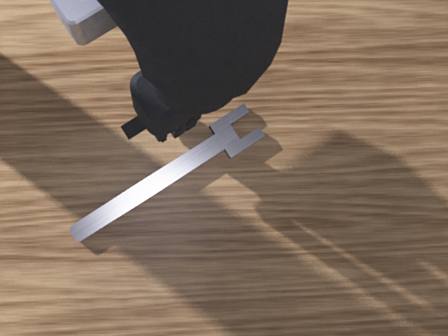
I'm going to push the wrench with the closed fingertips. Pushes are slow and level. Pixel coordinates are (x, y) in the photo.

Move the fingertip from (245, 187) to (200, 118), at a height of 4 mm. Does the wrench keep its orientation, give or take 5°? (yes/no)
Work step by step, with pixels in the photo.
In the photo, it goes mostly up.
The center of mass is at (172, 172).
The push's line passes right of the center of mass.
Pushing up, right of the center of mass, turns it counterclockwise.
Answer: no
